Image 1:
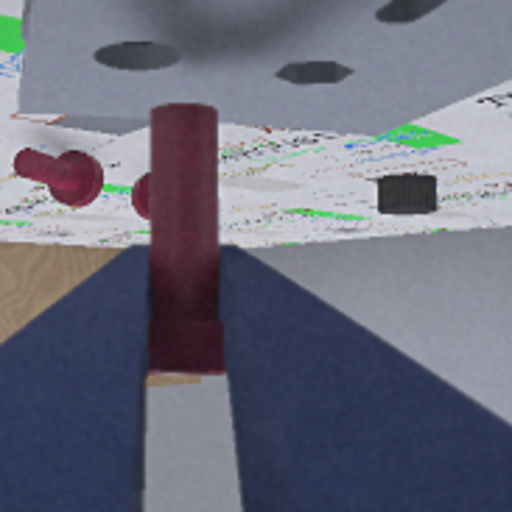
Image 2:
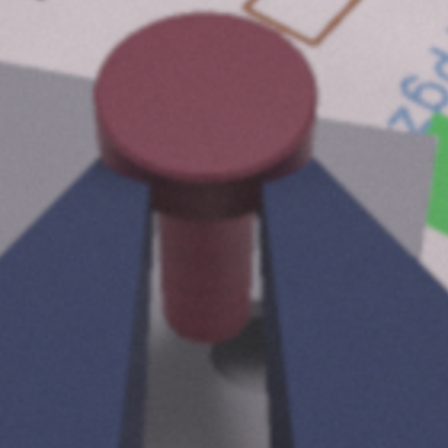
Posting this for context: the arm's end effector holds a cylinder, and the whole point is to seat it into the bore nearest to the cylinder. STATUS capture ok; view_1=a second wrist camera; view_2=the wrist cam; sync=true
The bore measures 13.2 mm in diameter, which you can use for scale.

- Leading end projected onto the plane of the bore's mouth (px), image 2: x=206, y=343
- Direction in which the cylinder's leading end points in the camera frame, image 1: [0.00, -1.00, 0.03]
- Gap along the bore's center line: 8.5 mm
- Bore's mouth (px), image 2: x=264, y=345
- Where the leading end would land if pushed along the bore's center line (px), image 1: x=183, y=57
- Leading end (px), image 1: x=183, y=111
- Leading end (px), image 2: x=206, y=305
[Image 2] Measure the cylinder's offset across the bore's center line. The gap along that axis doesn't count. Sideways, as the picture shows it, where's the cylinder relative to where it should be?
Too far left
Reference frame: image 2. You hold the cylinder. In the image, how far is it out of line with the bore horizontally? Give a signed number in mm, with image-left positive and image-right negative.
+6.8 mm
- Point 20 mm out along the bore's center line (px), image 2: x=270, y=251
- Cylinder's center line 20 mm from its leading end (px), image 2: x=206, y=202
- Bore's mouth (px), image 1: x=137, y=56
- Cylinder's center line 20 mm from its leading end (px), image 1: x=184, y=246
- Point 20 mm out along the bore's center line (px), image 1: x=137, y=187
